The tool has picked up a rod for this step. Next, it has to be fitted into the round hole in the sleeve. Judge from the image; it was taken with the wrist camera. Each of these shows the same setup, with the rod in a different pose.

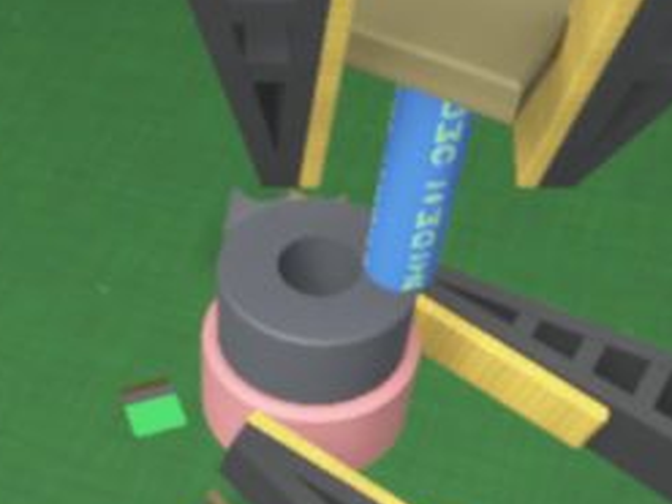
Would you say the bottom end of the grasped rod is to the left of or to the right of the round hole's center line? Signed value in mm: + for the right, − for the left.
8.8
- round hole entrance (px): (319, 265)
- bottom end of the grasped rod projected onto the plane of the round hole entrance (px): (399, 269)
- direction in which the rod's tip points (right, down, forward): [0.00, 0.57, 0.82]

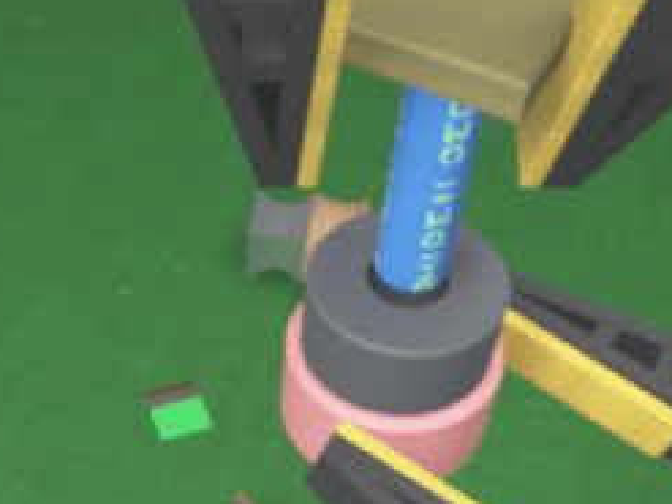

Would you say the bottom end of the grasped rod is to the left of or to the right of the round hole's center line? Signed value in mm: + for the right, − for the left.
0.0

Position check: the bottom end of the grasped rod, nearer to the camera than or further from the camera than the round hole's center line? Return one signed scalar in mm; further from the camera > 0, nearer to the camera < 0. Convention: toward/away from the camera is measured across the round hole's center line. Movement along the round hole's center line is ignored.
0.0
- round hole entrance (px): (408, 277)
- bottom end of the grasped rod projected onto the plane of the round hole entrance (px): (408, 277)
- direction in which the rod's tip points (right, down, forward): [0.02, 0.57, 0.82]

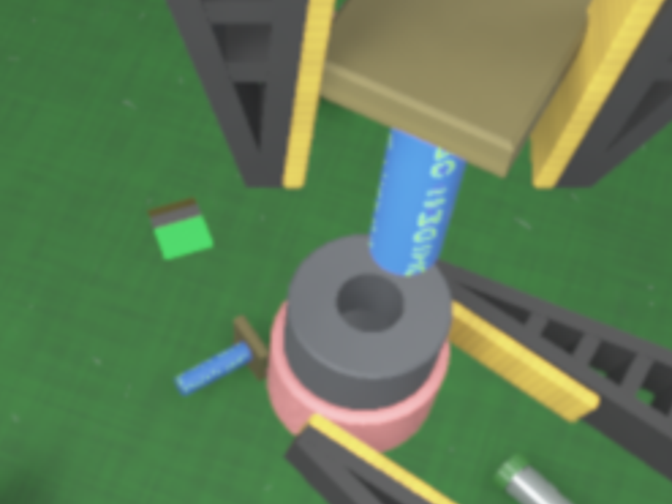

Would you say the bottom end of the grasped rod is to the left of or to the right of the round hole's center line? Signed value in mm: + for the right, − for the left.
2.2

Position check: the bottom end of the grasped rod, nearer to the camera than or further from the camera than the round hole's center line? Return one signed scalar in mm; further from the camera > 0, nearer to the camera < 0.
-9.5
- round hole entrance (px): (370, 302)
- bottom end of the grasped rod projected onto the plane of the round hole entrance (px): (370, 366)
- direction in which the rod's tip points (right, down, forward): [0.04, 0.39, 0.92]
